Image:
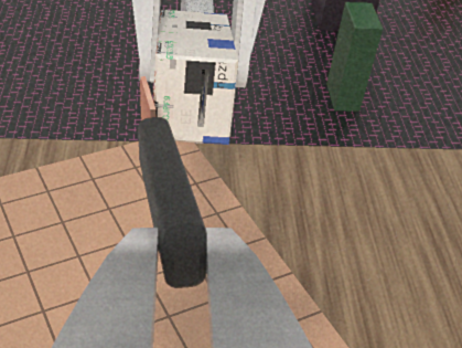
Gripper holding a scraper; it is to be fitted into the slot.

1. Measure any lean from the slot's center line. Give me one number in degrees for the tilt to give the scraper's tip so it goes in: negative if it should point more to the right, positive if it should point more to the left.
-8.3°

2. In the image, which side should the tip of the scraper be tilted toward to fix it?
Right

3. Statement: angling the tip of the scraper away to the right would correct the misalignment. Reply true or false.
true

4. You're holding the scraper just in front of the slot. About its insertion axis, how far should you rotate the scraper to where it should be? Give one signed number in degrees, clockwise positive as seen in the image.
+3.9°

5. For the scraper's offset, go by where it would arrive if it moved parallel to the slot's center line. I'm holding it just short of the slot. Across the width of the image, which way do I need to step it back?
To the right.
